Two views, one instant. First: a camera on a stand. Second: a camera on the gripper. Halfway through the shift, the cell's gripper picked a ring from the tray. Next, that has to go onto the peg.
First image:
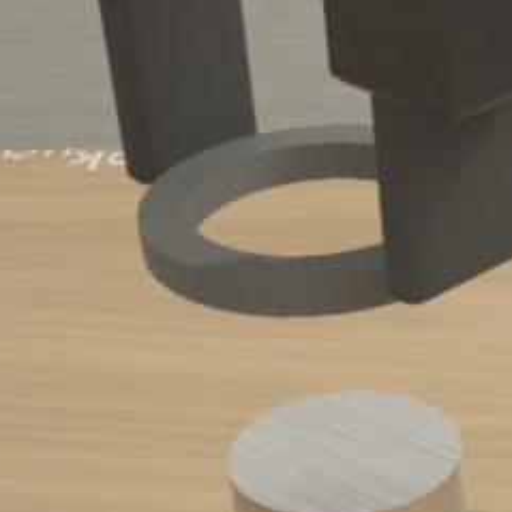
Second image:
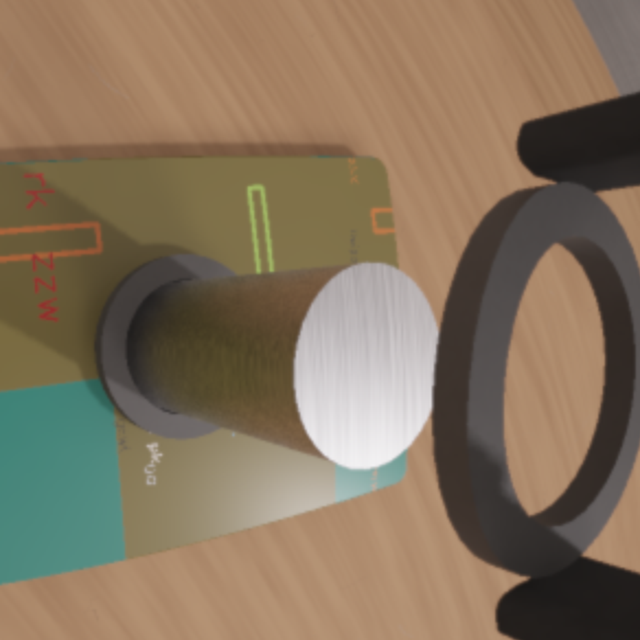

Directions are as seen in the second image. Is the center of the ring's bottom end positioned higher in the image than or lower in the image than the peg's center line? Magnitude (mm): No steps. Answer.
higher, 0.3 mm
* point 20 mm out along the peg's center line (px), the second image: (498, 378)
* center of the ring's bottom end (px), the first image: (320, 233)
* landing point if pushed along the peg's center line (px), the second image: (375, 363)
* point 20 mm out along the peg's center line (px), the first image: (327, 289)
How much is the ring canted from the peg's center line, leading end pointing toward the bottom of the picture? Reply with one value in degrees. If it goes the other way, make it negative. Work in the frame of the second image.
0
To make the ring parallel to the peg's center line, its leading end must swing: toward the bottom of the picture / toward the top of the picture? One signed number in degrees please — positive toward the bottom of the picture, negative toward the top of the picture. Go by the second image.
0
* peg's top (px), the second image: (374, 366)
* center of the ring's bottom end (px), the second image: (546, 379)
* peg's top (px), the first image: (344, 451)
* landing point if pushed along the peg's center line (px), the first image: (343, 450)
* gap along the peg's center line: 26.2 mm
